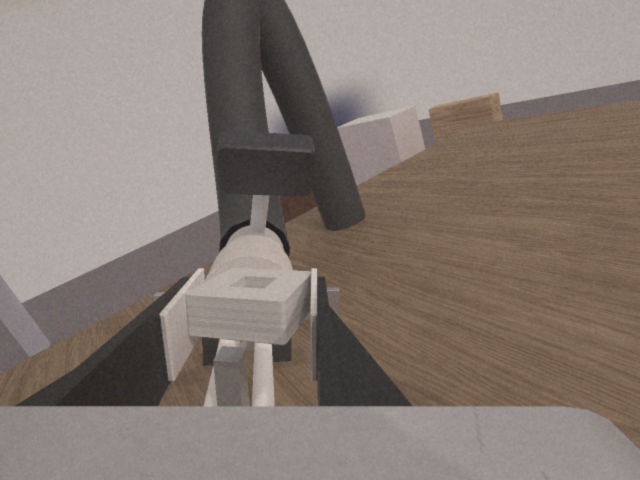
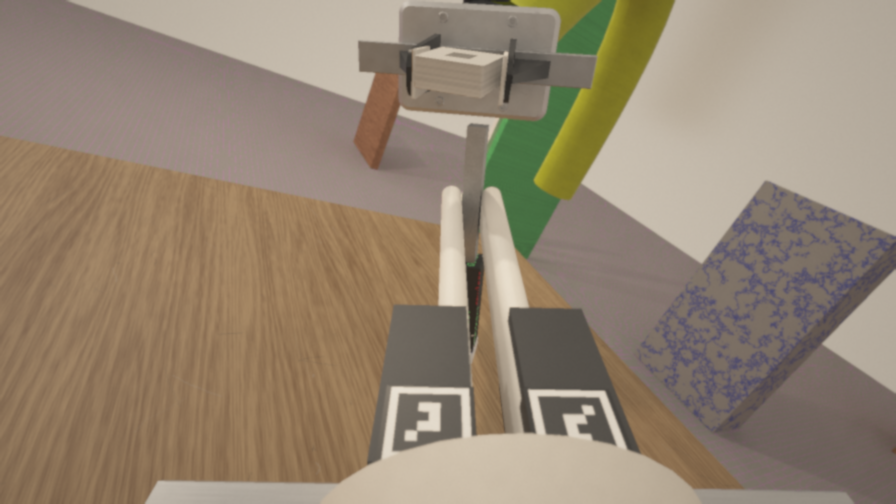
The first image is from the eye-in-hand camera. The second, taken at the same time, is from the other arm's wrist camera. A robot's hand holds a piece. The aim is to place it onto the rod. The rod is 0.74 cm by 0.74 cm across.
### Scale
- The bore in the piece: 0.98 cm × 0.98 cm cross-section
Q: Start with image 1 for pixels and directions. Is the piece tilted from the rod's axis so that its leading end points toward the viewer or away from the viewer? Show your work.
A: Leading end at (256, 319)
10 mm back along its center line: (254, 284)
If it were straight, that would be at (254, 286)
The difference has a component of 2.0 px away from the viewer
At about 1.55 px/mm, that's 2.0 / 1.55 = 1.3 mm
Its tail end leans asin(1.3 / 10) = 7° that way, so its leading end points toward the viewer
Final answer: Toward
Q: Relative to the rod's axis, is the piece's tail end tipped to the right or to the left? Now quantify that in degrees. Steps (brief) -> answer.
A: Leading end at (256, 319)
10 mm back along its center line: (254, 284)
If it were straight, that would be at (254, 286)
The difference has a component of 0.2 px to the left
At about 3.8 px/mm, that's 0.2 / 3.8 = 0.1 mm
Its tail end leans asin(0.1 / 10) = 1° that way, so its leading end points to the right
Final answer: 1 degree left
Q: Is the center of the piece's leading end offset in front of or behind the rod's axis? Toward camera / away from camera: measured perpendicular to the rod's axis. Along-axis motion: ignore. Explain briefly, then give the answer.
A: Image 1: leading end at (256, 319), rod at (230, 353)
Image 2: leading end at (459, 86), rod at (478, 125)
Let g be the gap along the axis, d the offset away from image 1's camera, and s the offset to the right in image 1
s ≈ 7.7 mm
In image 1 it looks 8.0 mm out along the axis: 0.83 g + 0.56 d - 0.02 s = 8.0
In image 2 it looks 13.7 mm out along the axis: 0.99 g - 0.17 d - 0.03 s = 13.7
Solving: g = 13.2 mm, d = -5.0 mm
Final answer: In front
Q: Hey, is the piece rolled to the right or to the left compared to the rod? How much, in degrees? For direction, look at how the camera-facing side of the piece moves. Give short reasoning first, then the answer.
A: Across its leading end, its midline runs from (213, 316) to (301, 323)
Matched to the rod, that would run from (210, 318) to (303, 320)
So it's rolled about 8° to the left
Final answer: 8 degrees left
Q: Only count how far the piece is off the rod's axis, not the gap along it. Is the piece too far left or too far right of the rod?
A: right
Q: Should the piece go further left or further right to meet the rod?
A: left
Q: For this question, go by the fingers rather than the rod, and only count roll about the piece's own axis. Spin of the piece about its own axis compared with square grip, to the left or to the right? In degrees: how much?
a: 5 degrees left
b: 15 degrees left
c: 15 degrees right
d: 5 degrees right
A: b
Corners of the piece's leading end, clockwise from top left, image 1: (186, 336), (234, 300), (314, 306), (285, 346)
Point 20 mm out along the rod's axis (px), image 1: (225, 291)
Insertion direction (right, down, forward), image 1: [-0.01, 0.95, 0.31]
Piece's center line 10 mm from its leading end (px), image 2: (461, 57)
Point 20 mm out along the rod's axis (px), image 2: (482, 68)
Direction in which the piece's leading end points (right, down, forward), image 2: [-0.07, 0.83, 0.55]
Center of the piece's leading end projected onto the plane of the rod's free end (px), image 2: (456, 122)
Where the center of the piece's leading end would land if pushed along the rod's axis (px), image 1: (257, 361)
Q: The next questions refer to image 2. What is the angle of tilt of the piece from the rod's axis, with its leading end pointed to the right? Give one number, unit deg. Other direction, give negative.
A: -1
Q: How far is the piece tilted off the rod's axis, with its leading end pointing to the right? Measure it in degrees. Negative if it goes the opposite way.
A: -1
